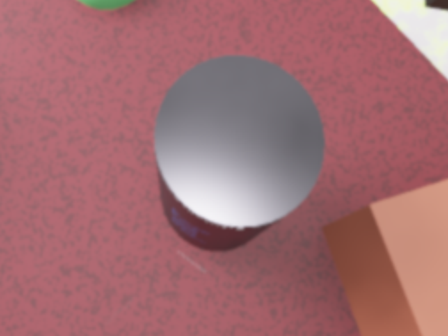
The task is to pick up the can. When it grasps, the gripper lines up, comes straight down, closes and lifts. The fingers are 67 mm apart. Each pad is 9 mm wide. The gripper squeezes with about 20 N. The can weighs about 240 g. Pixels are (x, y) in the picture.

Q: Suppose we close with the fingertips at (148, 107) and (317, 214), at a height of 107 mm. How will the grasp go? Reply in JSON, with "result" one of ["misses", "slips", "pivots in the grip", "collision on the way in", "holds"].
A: {"result": "holds"}
